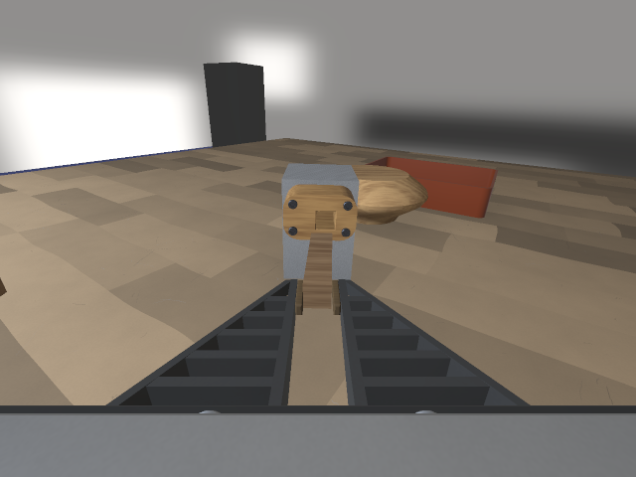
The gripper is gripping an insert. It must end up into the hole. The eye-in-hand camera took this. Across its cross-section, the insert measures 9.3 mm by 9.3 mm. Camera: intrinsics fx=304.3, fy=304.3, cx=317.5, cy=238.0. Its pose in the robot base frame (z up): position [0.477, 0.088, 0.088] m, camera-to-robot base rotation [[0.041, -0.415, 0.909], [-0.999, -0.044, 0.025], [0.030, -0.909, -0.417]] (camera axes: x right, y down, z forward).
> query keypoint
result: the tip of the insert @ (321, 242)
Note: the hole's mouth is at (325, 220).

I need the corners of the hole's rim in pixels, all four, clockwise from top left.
(316, 211), (335, 212), (334, 230), (315, 229)
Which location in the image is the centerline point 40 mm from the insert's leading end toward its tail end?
(317, 295)
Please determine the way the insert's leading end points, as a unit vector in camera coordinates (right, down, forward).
[0.05, -0.42, 0.91]
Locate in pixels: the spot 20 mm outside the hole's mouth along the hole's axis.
(326, 235)
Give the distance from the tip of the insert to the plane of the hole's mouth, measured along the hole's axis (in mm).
33.8 mm
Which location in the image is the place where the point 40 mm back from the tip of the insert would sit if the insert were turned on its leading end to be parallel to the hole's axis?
(323, 295)
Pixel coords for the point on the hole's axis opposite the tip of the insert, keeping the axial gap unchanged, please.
(327, 248)
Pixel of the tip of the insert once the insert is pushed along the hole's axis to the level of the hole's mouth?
(321, 216)
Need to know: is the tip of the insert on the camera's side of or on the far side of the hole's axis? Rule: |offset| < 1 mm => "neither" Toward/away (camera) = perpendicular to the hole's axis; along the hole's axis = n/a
camera's side
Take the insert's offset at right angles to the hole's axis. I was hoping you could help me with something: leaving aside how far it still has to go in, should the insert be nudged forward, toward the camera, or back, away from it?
back
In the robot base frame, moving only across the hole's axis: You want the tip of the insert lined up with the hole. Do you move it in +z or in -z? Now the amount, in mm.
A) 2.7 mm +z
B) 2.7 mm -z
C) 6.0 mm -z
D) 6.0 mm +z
B
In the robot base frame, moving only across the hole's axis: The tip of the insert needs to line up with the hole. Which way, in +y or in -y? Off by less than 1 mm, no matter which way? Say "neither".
-y
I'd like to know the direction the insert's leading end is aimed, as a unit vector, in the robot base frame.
[1.00, -0.01, 0.00]
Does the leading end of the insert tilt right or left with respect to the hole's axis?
right
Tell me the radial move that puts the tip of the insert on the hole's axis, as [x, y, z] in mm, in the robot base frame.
[0.1, -2.7, -2.7]
